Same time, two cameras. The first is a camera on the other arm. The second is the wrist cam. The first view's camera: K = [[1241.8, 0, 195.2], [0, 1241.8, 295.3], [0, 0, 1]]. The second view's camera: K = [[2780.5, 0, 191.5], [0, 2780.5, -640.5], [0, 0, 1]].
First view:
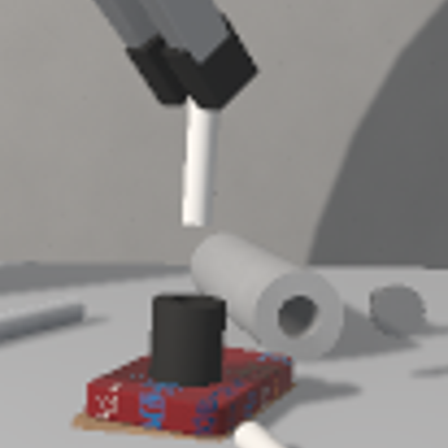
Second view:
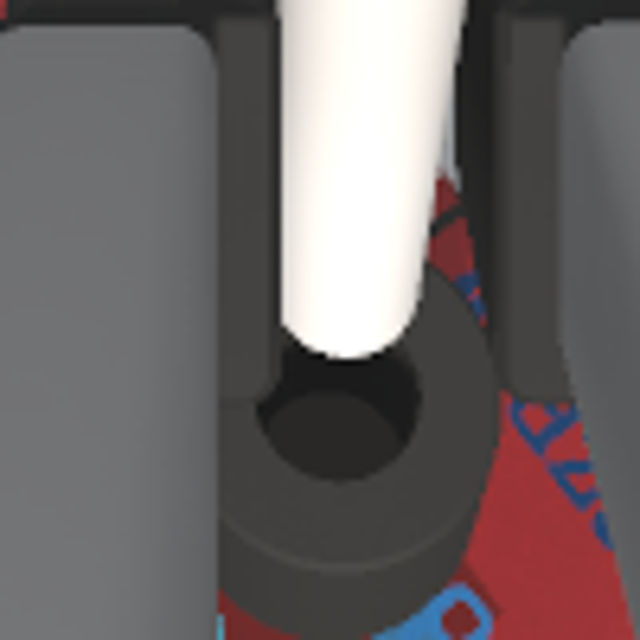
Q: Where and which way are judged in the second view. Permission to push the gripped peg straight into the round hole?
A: Yes. It's lined up and straight, so slide it straight in.
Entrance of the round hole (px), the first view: [190, 299]
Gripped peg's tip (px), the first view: [197, 223]
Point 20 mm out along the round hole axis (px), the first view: [195, 226]
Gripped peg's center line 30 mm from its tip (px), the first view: [204, 111]
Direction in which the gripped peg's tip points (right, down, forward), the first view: [-0.07, 0.98, 0.17]
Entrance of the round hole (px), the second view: [337, 394]
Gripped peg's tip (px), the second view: [344, 281]
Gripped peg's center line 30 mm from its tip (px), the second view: [361, 88]
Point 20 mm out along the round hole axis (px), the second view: [347, 298]
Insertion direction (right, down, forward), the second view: [0.02, 0.57, 0.82]
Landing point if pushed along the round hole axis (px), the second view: [335, 382]
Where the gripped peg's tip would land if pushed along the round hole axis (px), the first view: [192, 299]
